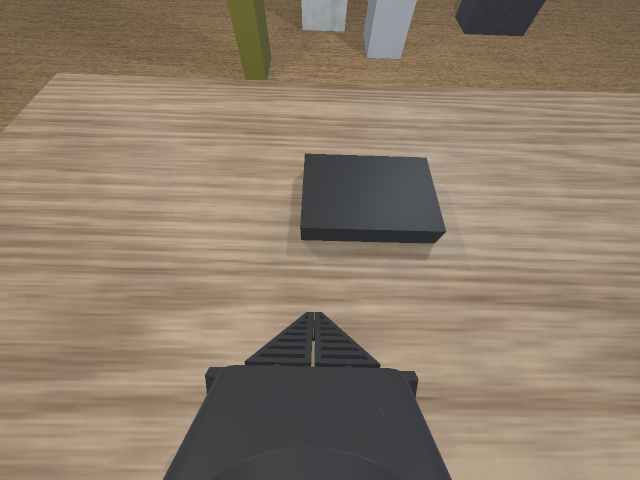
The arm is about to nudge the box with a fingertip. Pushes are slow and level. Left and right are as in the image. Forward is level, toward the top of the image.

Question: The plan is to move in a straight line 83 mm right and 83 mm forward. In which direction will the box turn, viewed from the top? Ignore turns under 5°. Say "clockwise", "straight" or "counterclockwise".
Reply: counterclockwise
